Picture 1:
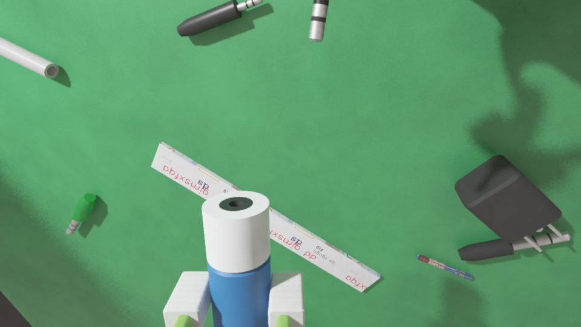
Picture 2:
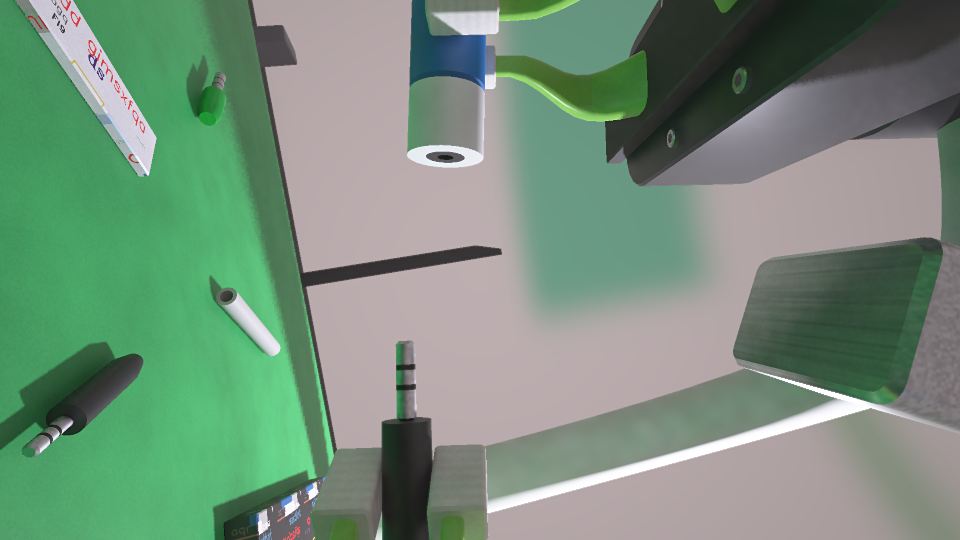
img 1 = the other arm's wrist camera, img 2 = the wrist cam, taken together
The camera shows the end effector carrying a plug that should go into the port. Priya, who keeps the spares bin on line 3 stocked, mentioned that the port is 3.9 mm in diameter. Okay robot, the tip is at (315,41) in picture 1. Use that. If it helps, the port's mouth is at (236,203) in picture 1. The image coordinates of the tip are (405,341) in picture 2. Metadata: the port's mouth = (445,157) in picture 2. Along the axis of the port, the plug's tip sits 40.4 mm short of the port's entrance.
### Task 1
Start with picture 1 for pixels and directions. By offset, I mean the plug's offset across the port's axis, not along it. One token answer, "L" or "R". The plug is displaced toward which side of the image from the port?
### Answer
R

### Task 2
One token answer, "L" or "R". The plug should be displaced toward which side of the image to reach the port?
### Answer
L

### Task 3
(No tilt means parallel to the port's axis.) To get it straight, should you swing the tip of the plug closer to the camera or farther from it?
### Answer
closer

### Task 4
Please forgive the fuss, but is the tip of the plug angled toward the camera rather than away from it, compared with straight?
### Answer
No

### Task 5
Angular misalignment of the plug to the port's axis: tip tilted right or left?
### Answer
left

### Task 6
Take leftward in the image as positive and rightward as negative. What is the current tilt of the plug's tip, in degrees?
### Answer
7°

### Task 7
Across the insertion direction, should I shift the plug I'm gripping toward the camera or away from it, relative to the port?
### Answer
I should shift it toward the camera.

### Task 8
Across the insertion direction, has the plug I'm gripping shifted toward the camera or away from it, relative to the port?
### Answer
It has shifted away from the camera.
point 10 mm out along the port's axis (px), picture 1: (234,167)
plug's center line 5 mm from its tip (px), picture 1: (318,18)
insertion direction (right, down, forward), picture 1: [0.00, 0.96, 0.30]
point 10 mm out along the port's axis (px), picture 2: (444,200)
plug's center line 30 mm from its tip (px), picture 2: (408,517)
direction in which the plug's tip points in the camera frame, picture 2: [-0.05, -0.98, 0.18]
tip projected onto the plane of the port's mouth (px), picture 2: (411,125)
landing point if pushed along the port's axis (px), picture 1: (311,196)

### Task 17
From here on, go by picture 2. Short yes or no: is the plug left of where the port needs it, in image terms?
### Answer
Yes

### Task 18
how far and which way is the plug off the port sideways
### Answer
7.1 mm left
